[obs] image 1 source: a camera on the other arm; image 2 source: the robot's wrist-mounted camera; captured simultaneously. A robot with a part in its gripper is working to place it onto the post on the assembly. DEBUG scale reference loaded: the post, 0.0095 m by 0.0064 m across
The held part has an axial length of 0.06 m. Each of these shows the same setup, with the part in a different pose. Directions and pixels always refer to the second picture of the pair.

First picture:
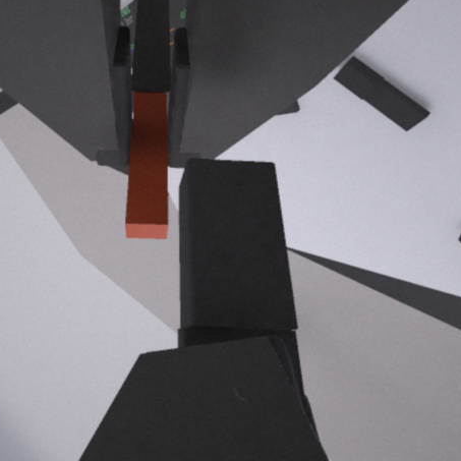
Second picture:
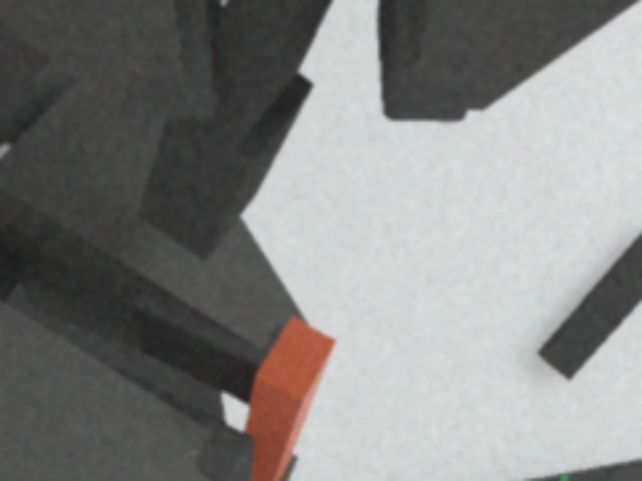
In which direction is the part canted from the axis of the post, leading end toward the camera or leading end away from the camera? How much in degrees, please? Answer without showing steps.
3.7 degrees away
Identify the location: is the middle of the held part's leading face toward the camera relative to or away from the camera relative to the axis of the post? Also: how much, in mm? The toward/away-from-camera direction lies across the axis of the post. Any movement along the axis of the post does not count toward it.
19 mm away
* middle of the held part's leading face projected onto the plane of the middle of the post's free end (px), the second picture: [198, 208]
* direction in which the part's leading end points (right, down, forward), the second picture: [-0.32, 0.43, 0.84]
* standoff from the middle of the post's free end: 1 mm

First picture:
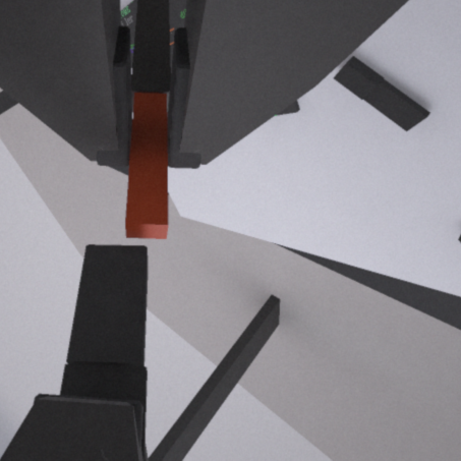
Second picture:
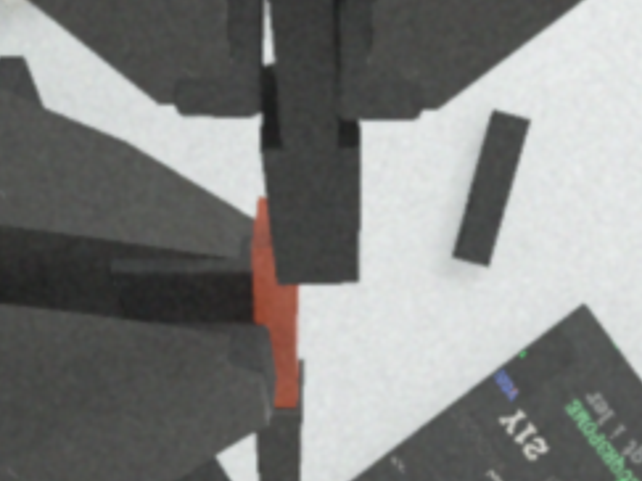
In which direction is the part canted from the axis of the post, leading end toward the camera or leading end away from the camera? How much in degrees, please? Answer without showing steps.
0.5 degrees away
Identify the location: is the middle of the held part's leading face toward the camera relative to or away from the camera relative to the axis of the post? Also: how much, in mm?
7 mm toward
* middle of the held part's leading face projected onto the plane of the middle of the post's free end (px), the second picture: [317, 260]
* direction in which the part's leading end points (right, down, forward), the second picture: [0.04, 0.60, 0.80]
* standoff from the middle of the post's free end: 4 mm
